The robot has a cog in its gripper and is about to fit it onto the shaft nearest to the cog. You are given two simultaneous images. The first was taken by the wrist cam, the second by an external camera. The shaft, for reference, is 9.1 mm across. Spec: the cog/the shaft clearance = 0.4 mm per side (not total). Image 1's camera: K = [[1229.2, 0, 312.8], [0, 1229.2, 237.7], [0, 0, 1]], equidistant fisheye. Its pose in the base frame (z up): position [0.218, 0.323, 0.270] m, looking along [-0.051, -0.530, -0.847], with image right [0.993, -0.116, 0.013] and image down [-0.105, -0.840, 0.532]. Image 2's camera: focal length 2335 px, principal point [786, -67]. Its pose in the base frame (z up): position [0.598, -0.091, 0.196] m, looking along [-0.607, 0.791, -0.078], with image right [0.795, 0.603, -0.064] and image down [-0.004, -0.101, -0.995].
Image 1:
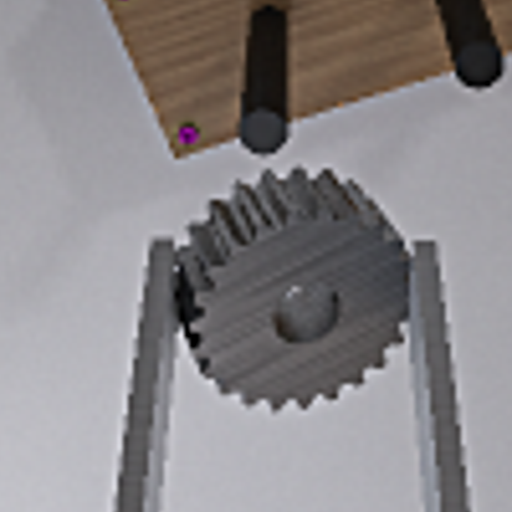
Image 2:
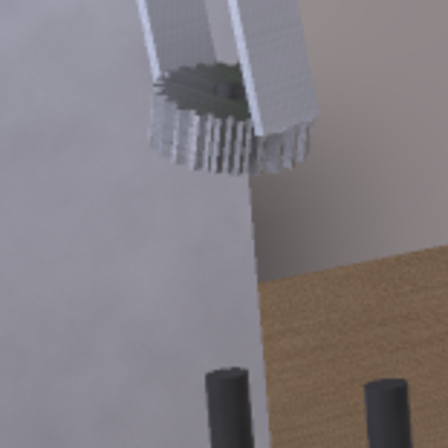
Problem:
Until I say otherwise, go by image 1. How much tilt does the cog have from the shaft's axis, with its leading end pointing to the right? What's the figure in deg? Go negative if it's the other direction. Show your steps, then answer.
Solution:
Leading end at [281, 268]
10 mm back along its center line: [302, 305]
If it were straight, that would be at [280, 308]
The difference has a component of 21.3 px to the right
At about 7.19 px/mm, that's 21.3 / 7.19 = 3.0 mm
Its tail end leans asin(3.0 / 10) = 17° that way, so its leading end points to the left
Answer: -17

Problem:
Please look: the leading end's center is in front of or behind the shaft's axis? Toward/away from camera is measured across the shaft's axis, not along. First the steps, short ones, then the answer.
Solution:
Image 1: leading end at [281, 268], shaft at [263, 133]
Image 2: leading end at [229, 144], shaft at [226, 373]
Let g be the gap along the axis, d the offset away from image 1's camera, and s the offset to the right in image 1
s ≈ 3.6 mm
In image 1 it looks 19.6 mm out along the axis: 0.46 g + 0.89 d - 0.02 s = 19.6
In image 2 it looks 47.5 mm out along the axis: 0.97 g - 0.12 d - 0.21 s = 47.5
Solving: g = 49.3 mm, d = -3.4 mm
Answer: in front

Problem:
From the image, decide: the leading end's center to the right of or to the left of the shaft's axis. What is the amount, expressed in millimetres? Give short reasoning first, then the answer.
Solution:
Leading end at [281, 268], shaft at [263, 133]
Gap along the axis ≈ 49.3 mm
Pushed straight on, it lands at [284, 117]
Its miss has a component of 20.1 px to the right
Scale that way ≈ 5.53 px/mm
Offset = 20.1 / 5.53 = 3.6 mm
Answer: 3.6 mm right

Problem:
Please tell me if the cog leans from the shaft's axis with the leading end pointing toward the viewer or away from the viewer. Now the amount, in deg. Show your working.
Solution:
Leading end at [281, 268]
10 mm back along its center line: [302, 305]
If it were straight, that would be at [280, 308]
The difference has a component of 1.2 px toward the viewer
At about 5.86 px/mm, that's 1.2 / 5.86 = 0.2 mm
Its tail end leans asin(0.2 / 10) = 1° that way, so its leading end points away from the viewer
Answer: 1° away

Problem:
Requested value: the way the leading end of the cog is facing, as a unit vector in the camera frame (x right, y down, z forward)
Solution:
[-0.31, -0.50, 0.81]

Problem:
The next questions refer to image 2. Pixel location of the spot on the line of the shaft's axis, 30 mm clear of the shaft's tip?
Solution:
[214, 235]

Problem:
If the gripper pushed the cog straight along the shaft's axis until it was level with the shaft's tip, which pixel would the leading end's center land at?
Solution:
[249, 372]

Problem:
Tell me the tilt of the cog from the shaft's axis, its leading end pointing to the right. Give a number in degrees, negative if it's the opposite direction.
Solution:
-9
